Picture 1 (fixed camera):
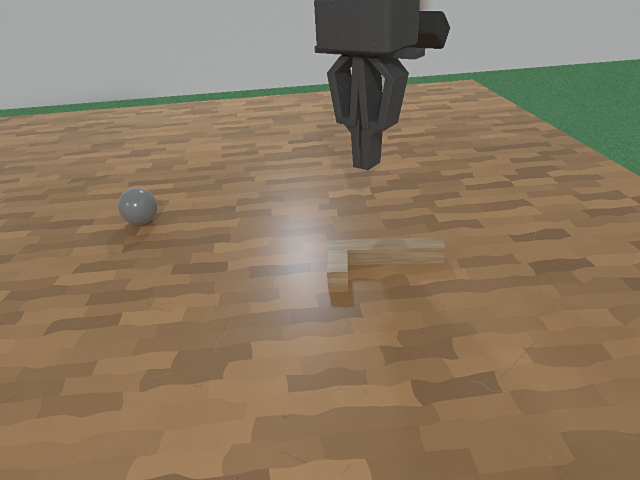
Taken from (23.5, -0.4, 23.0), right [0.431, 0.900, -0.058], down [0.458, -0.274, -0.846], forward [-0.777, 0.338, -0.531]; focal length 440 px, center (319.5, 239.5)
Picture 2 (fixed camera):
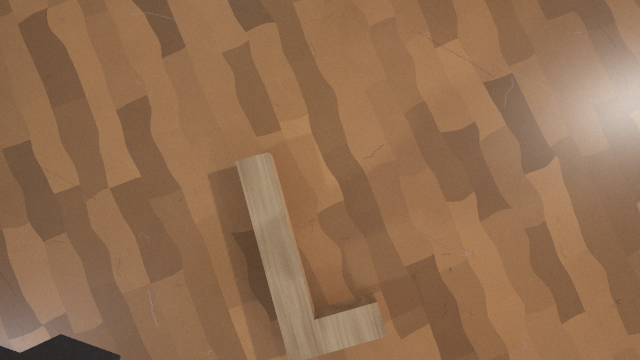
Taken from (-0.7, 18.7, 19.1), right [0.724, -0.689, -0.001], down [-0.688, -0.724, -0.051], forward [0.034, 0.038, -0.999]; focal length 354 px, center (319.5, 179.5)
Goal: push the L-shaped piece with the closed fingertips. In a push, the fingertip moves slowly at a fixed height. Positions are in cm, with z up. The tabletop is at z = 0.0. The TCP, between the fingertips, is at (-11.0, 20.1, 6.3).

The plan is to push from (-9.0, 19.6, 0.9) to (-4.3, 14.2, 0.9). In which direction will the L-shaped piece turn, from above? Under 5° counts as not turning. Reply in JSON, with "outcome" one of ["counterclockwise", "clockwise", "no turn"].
{"outcome": "counterclockwise"}
